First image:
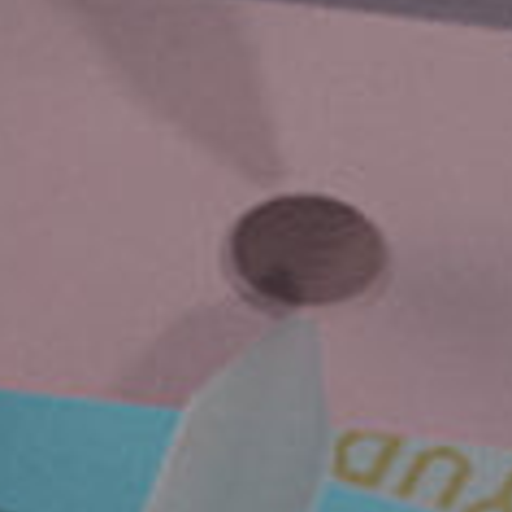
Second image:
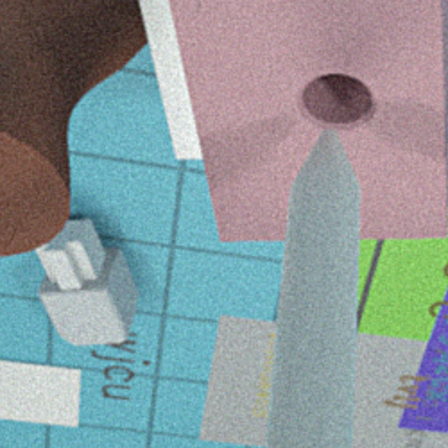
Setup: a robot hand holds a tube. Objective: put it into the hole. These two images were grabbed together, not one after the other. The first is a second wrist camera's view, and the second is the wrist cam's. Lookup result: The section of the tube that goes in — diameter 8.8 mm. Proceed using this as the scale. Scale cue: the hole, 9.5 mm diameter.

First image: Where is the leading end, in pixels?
[299, 324]
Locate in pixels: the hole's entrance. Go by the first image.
[306, 259]
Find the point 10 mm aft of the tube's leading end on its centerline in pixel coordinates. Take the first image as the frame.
[246, 468]
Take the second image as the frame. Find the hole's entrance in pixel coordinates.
[336, 102]
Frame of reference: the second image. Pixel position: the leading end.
[329, 133]
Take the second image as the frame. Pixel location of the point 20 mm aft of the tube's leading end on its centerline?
[319, 291]
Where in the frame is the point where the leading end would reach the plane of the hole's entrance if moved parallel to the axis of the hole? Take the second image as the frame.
[334, 103]
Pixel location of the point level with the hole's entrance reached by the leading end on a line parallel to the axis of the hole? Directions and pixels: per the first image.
[306, 255]
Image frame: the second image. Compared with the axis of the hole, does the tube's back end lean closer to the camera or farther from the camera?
Farther
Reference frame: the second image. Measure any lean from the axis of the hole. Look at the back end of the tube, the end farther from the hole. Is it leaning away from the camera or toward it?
Away
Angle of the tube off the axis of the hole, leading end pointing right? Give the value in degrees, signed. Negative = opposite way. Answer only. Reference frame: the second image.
-6
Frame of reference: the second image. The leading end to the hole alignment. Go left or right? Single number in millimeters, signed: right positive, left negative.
0.3
